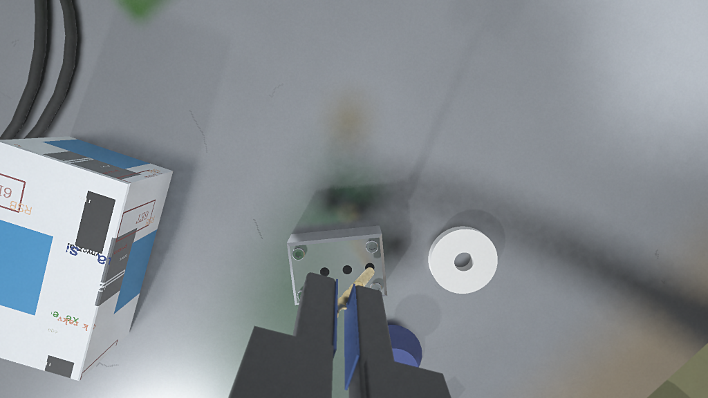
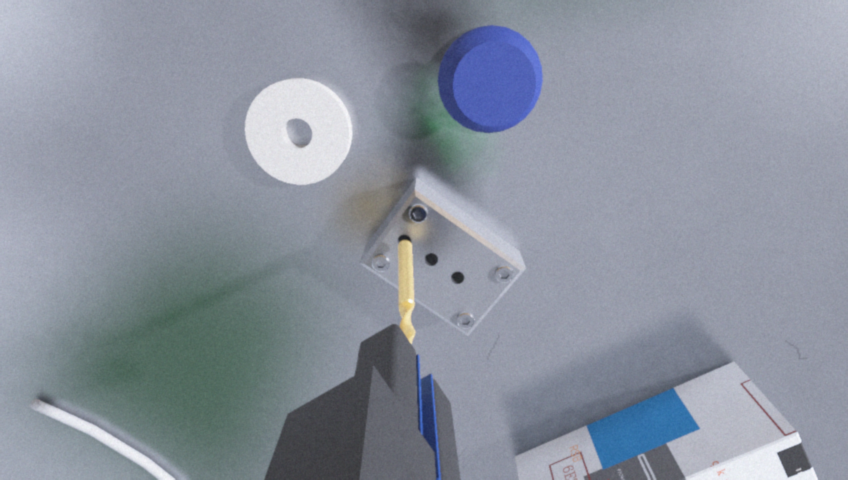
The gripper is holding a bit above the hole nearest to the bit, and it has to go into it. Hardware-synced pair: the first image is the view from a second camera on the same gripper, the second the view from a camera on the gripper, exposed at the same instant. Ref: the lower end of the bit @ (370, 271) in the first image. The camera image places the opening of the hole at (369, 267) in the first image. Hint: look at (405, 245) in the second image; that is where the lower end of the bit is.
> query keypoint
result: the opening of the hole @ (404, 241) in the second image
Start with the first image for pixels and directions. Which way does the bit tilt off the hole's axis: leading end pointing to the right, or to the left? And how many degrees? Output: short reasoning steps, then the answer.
Leading end at (370, 271)
50 mm back along its center line: (347, 297)
If it were straight, that would be at (376, 317)
The difference has a component of 25.4 px to the left
At about 2.67 px/mm, that's 25.4 / 2.67 = 9.5 mm
Its tail end leans asin(9.5 / 50) = 11° that way, so its leading end points to the right
So: Right, 11°
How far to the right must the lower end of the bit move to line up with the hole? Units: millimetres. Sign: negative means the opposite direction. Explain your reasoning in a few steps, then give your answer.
Leading end at (370, 271), hole at (369, 267)
Gap along the axis ≈ 5.0 mm
Pushed straight in, it lands at (369, 268)
Its miss has a component of 0.4 px to the left
Scale that way ≈ 2.0 px/mm
Offset = 0.4 / 2.0 = 0.2 mm
So: 0.2
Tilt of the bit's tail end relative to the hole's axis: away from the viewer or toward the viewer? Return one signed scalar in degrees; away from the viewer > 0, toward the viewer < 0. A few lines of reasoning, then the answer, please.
Leading end at (370, 271)
50 mm back along its center line: (347, 297)
If it were straight, that would be at (376, 317)
The difference has a component of 22.2 px toward the viewer
At about 2.51 px/mm, that's 22.2 / 2.51 = 8.8 mm
Its tail end leans asin(8.8 / 50) = 10° that way, so its leading end points away from the viewer
So: -10
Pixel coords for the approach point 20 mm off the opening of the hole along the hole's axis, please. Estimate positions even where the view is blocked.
(371, 282)
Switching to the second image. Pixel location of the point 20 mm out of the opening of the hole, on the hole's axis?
(401, 262)
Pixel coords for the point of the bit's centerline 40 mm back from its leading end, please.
(407, 326)
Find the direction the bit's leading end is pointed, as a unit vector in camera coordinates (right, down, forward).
[-0.04, -0.56, 0.83]
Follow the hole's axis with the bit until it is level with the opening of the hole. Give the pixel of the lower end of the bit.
(405, 240)
